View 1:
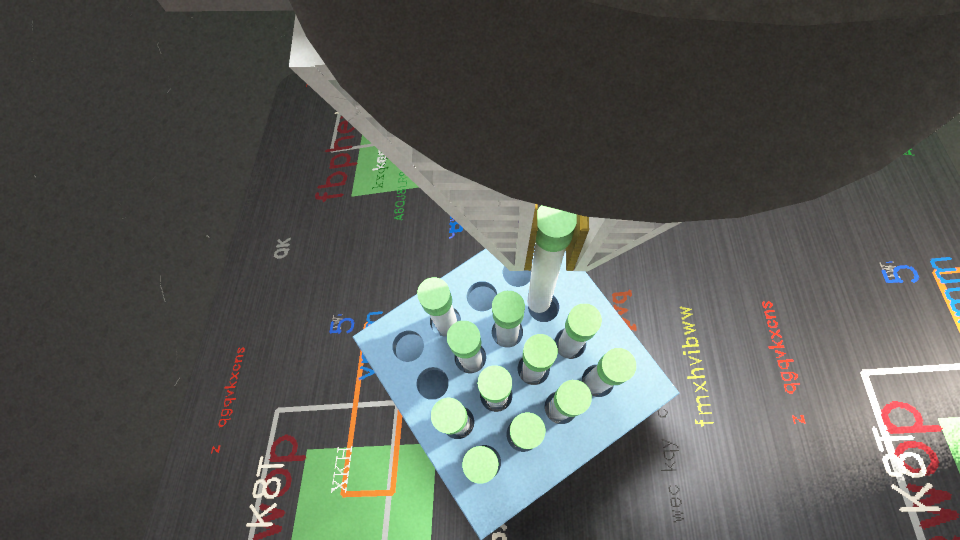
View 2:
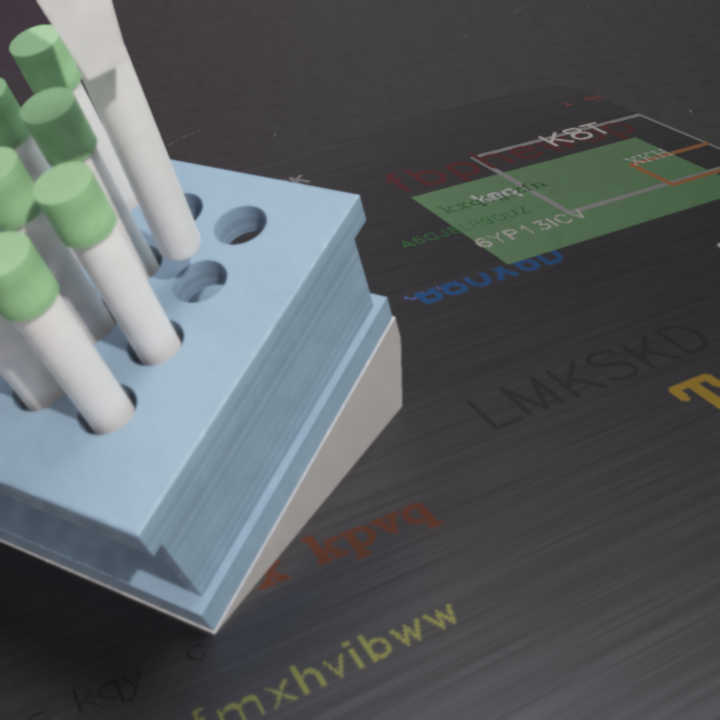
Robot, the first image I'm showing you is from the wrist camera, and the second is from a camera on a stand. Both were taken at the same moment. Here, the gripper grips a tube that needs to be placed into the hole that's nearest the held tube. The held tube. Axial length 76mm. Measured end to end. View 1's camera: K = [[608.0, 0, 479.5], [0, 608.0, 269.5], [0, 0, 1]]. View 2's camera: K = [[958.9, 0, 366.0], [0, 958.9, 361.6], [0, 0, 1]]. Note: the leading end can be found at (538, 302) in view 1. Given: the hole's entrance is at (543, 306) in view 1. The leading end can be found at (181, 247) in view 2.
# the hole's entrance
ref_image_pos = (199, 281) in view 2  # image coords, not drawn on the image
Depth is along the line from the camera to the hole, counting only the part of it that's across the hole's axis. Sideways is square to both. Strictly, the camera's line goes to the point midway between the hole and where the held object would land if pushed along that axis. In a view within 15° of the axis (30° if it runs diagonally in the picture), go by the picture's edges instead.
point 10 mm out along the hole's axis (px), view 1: (545, 300)
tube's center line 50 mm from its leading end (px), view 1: (548, 254)
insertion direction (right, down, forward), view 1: [0.04, 0.29, 0.96]
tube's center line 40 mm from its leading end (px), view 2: (110, 79)
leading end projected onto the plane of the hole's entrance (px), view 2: (194, 275)
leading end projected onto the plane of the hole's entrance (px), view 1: (537, 307)

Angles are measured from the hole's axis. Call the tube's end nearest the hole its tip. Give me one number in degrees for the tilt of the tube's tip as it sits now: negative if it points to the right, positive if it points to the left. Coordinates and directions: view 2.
+3°

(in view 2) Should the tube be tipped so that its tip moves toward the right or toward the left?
Its tip should move toward the right.

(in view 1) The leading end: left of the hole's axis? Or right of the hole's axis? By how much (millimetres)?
left, 2 mm

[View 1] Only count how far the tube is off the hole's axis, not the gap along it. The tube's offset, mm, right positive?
-2 mm
